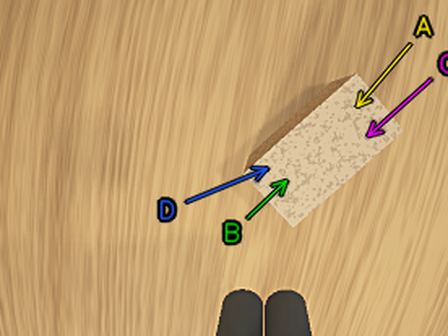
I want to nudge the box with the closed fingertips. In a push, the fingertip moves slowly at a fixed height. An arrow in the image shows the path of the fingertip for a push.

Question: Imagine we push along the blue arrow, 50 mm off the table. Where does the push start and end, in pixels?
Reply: From (186, 201) to (266, 168)

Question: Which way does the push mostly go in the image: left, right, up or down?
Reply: right

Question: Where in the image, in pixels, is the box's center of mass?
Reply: (315, 143)

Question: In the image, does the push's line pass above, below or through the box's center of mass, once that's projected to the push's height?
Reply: Through it

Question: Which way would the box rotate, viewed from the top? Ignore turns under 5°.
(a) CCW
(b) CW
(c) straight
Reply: c
